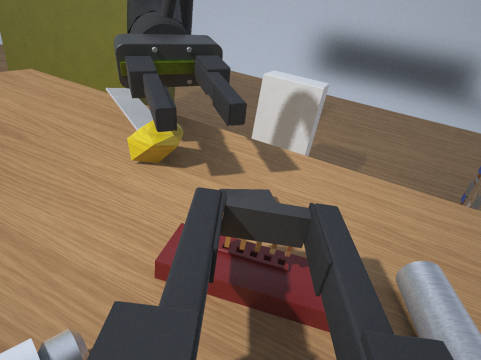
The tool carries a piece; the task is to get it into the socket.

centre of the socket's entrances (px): (253, 253)
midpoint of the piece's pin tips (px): (257, 250)
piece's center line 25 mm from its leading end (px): (267, 212)
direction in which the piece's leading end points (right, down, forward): [-0.17, 0.85, 0.50]
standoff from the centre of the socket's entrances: 10 mm
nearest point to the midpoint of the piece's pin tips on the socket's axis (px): (257, 239)
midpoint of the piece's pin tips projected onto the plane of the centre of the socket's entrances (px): (253, 264)
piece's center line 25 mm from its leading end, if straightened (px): (266, 211)

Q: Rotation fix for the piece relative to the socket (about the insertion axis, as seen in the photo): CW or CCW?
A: CW

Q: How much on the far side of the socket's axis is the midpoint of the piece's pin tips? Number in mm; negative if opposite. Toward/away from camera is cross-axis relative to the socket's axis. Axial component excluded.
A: -8

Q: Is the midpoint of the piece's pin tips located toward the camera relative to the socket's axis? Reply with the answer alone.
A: yes

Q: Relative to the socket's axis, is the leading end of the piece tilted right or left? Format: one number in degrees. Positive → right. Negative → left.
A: -1

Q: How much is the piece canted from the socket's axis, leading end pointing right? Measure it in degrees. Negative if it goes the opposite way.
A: -1
